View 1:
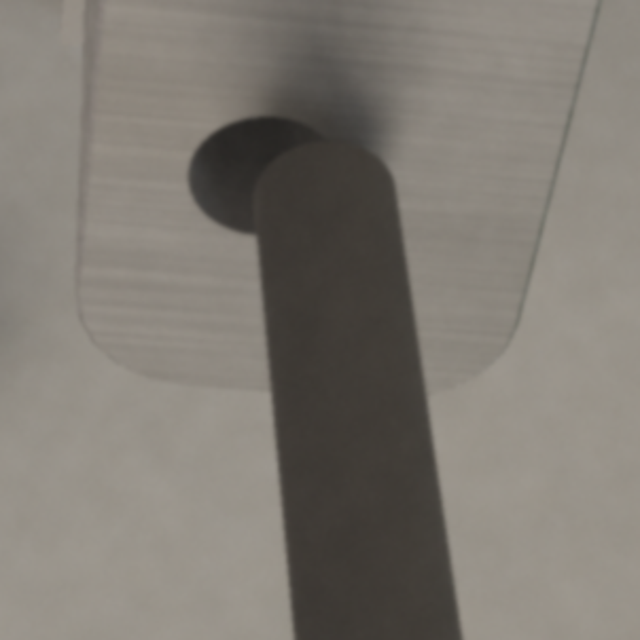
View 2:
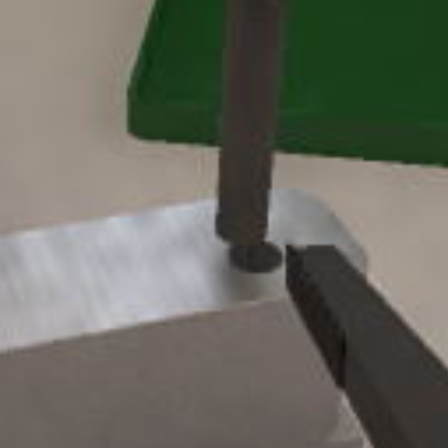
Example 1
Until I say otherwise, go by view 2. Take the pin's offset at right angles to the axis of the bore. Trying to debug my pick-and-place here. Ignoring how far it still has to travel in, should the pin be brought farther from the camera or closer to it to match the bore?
Closer
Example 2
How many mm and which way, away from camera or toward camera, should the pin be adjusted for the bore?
2 mm toward the camera.
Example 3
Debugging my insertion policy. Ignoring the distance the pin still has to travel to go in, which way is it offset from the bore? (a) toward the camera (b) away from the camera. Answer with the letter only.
b
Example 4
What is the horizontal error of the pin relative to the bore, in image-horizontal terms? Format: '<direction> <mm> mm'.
left 3 mm
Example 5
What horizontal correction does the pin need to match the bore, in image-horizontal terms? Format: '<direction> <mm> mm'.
right 3 mm
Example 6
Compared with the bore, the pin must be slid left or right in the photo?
Right
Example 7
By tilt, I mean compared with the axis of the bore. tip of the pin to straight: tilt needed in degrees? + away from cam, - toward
+2°
